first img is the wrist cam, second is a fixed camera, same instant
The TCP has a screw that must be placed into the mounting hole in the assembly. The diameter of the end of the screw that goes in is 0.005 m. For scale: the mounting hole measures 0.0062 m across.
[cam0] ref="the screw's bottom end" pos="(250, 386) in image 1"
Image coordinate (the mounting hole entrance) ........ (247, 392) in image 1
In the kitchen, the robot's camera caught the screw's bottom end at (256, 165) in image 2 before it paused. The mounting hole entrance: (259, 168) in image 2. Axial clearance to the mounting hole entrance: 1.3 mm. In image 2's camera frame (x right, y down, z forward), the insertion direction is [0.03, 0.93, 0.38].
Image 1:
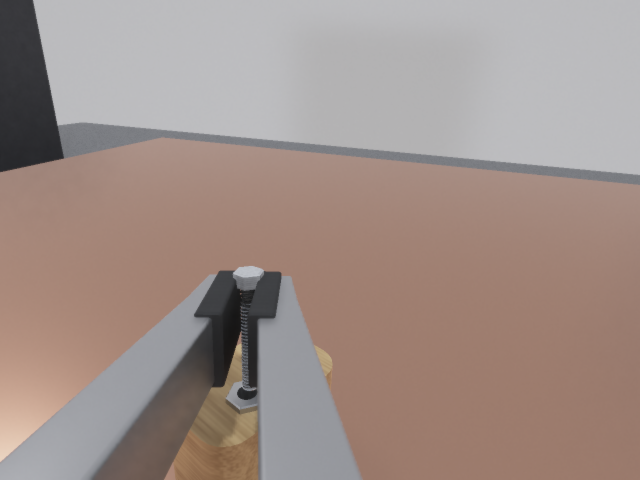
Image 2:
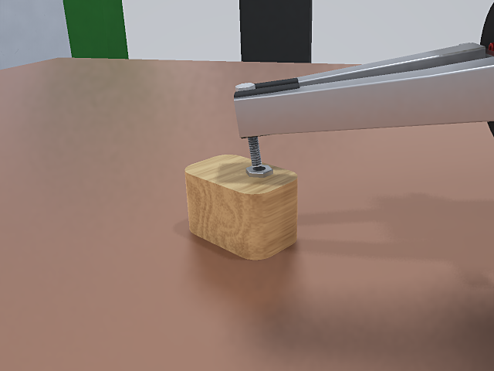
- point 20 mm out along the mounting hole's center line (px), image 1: (245, 338)
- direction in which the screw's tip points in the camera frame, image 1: [-0.04, 0.96, 0.27]
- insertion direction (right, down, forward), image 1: [-0.05, 0.92, 0.38]
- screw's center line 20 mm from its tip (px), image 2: (250, 124)
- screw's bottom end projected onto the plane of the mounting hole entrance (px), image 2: (257, 167)
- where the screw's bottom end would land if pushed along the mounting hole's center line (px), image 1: (250, 389)

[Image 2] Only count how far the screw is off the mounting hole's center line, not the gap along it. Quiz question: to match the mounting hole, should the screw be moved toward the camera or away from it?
Toward it

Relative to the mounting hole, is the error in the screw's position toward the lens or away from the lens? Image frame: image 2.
Away from the lens

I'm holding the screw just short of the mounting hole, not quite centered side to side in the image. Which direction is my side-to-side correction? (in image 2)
Rightward.

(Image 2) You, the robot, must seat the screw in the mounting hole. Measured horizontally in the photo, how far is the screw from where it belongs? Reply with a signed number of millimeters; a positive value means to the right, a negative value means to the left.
-1.1 mm

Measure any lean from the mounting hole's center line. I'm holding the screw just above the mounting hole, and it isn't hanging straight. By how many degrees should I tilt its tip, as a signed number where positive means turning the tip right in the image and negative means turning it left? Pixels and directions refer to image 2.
-6.8°

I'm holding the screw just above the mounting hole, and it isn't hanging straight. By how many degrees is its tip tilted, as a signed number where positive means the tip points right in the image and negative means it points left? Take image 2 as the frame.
6.8°
